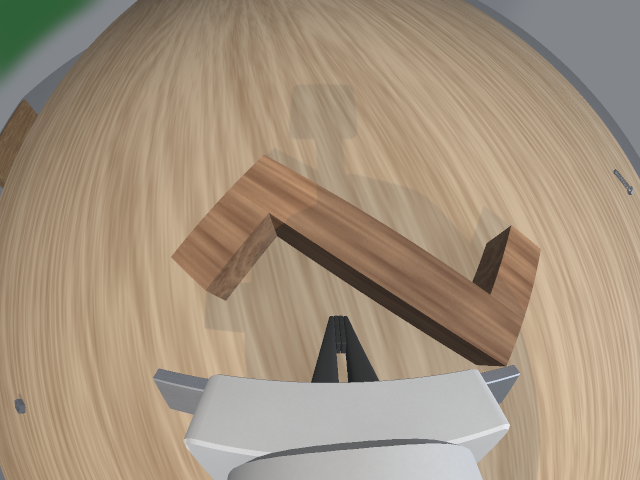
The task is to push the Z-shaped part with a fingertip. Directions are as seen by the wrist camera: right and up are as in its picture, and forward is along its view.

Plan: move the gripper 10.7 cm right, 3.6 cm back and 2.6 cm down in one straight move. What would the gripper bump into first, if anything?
The Z-shaped part

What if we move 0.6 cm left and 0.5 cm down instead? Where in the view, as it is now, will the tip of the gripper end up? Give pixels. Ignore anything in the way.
(325, 330)

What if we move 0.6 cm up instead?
(338, 308)

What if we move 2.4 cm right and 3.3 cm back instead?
(405, 343)
